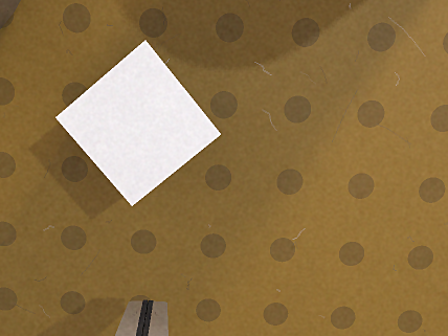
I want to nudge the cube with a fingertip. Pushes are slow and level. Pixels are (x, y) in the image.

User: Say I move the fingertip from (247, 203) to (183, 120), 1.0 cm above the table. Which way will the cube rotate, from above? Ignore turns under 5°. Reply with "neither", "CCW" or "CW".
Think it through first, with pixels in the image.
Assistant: In the image, it goes mostly up.
The center of mass is at (143, 122).
The push's line passes right of the center of mass.
Pushing up, right of the center of mass, turns it counterclockwise.
Answer: CCW
